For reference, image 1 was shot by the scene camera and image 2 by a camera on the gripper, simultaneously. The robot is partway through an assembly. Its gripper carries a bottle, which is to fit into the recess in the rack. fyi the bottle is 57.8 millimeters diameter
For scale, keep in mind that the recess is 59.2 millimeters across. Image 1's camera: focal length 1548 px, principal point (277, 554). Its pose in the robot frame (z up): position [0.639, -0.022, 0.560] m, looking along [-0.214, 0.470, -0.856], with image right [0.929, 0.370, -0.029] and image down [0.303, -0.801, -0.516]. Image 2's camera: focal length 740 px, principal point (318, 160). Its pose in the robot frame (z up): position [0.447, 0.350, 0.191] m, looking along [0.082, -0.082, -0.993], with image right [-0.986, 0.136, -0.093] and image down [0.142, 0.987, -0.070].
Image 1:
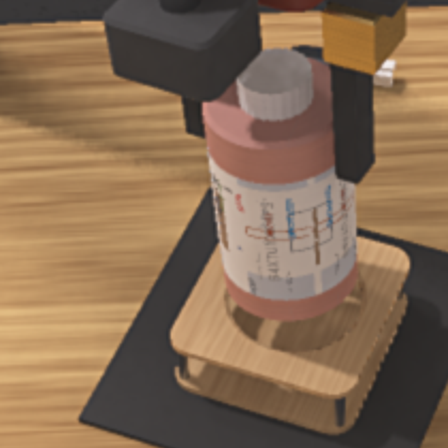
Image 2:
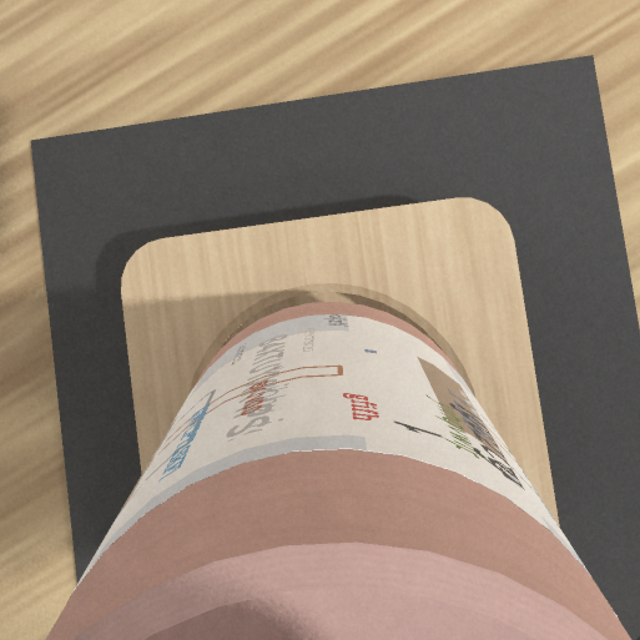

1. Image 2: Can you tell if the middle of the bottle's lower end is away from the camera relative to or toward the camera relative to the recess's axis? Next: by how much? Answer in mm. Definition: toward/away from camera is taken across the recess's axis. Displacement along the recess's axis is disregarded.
toward, 1.3 mm
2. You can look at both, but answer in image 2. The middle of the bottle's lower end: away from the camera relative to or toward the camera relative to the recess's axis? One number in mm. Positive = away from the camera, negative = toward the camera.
-1.3
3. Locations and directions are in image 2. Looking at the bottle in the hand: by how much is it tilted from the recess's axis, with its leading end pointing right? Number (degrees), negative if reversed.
-6
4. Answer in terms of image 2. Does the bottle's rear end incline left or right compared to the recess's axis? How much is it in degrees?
right, 6°
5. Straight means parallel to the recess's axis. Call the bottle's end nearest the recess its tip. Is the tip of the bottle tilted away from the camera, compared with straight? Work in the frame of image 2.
No
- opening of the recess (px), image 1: (295, 296)
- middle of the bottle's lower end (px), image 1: (291, 277)
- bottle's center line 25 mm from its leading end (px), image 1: (287, 233)
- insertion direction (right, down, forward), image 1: [0.03, 0.52, 0.86]
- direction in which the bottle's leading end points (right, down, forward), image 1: [0.07, 0.60, 0.80]
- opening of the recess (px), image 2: (329, 434)
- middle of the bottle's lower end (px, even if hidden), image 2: (330, 449)
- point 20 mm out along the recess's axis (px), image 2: (321, 466)
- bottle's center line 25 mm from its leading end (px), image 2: (332, 509)
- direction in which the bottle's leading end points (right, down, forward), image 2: [0.01, 0.01, 1.00]
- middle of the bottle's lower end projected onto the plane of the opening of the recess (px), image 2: (335, 429)
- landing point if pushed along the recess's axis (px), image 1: (292, 296)
